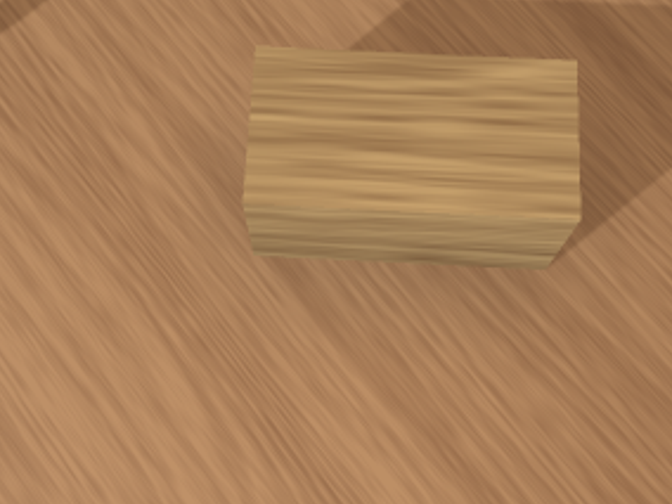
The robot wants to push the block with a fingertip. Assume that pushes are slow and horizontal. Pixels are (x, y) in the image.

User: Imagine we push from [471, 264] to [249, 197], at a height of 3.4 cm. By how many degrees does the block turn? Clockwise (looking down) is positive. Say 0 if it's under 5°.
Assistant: 12
